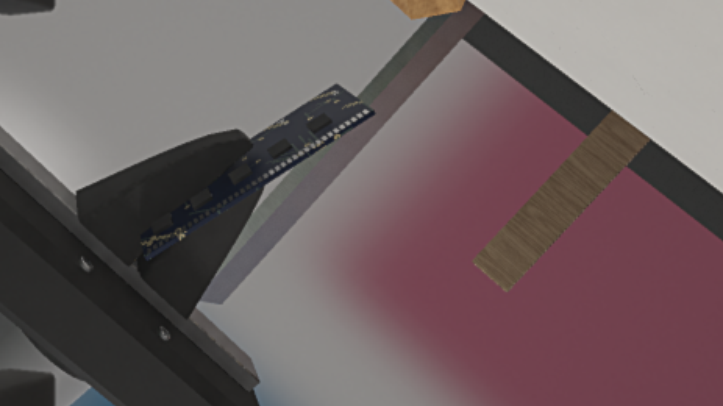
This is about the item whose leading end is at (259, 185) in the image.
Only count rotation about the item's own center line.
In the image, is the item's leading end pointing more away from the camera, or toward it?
toward
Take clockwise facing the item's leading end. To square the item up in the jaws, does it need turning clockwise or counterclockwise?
counterclockwise
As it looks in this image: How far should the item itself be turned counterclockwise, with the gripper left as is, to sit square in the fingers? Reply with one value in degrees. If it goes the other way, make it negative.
10
